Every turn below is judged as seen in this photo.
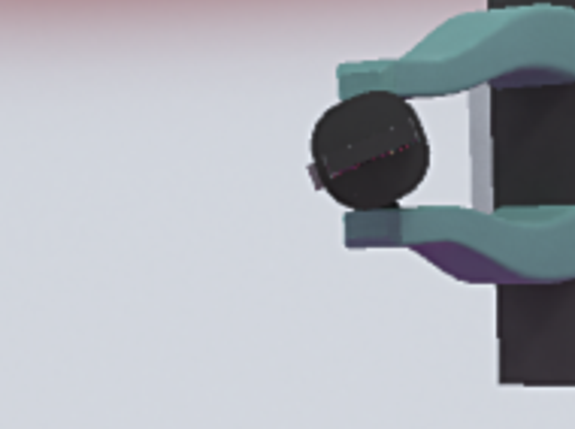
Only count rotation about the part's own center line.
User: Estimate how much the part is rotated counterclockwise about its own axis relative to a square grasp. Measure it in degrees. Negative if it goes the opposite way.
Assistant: 19
